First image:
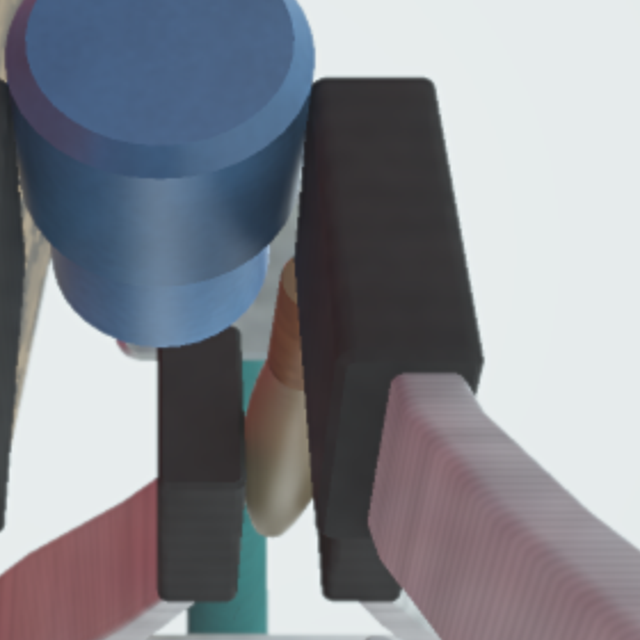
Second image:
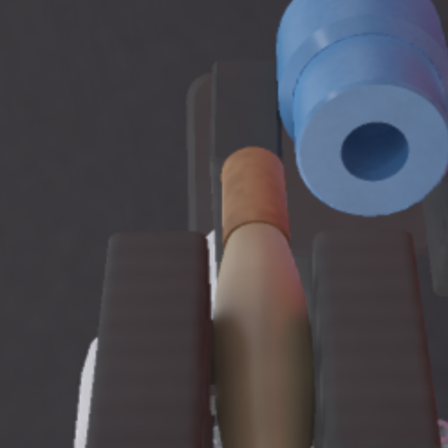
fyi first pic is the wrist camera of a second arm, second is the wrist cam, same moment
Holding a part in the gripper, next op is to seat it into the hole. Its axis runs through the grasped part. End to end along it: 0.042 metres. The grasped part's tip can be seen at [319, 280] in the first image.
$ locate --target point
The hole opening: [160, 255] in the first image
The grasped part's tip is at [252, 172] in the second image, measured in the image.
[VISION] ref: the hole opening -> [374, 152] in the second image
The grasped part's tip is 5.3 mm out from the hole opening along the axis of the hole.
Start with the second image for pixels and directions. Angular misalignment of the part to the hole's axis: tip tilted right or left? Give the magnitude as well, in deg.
1° left
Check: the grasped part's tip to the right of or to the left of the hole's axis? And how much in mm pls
11.7 mm left
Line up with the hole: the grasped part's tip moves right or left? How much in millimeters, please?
11.7 mm right
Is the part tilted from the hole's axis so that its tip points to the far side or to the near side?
Near side
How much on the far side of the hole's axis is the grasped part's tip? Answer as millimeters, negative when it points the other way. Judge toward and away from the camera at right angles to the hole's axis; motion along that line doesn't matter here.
-2.1
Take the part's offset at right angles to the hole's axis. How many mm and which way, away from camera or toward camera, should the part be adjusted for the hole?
2.1 mm away from the camera.
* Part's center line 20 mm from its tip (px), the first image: [293, 409]
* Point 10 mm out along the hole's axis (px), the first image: [160, 324]
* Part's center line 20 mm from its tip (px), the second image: [260, 310]
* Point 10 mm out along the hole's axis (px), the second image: [383, 209]
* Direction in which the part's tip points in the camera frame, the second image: [-0.04, -0.67, 0.74]
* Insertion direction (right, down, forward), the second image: [-0.02, -0.64, 0.76]
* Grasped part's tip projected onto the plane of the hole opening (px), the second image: [252, 143]
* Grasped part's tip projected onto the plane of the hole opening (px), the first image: [325, 241]
